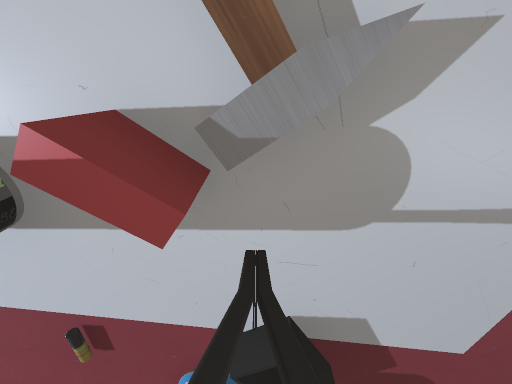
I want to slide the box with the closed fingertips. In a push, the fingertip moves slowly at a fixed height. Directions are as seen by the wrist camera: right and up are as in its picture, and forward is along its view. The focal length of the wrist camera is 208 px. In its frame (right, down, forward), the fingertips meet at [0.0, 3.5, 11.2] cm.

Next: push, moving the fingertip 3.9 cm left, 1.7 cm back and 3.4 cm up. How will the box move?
It slides, and turns counterclockwise by about 10° (seen from above).
